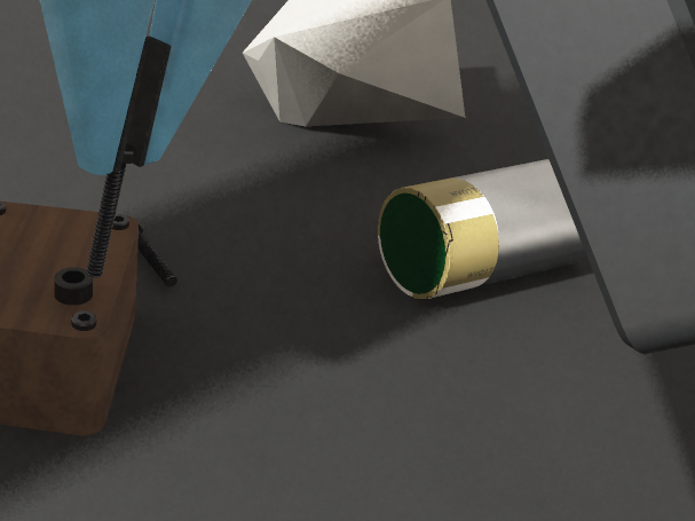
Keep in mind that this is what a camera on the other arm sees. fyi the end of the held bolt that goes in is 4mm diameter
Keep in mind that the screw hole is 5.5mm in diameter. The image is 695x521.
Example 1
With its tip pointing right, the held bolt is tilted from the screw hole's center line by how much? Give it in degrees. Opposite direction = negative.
-10.1

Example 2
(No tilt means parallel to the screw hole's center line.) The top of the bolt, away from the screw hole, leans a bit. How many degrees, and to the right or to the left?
10.1° to the right

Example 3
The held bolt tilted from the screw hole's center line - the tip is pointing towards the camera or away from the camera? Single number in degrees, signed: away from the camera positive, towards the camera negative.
-4.7

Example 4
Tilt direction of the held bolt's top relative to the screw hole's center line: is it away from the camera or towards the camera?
Away

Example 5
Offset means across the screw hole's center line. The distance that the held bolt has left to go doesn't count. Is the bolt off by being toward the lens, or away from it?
Toward the lens, 4.6 mm.

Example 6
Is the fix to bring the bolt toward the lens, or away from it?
Away from the lens, 4.6 mm.

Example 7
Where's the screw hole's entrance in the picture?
[73, 276]

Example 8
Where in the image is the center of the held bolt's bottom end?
[93, 273]

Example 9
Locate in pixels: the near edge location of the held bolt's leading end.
[94, 278]

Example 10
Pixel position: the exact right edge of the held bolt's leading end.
[102, 275]

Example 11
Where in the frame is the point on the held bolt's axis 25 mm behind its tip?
[114, 176]

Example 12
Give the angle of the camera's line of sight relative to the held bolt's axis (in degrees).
61.4°

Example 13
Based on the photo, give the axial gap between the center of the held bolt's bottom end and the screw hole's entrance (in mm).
4.0 mm

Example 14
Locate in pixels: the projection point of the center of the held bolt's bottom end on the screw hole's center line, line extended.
[73, 262]
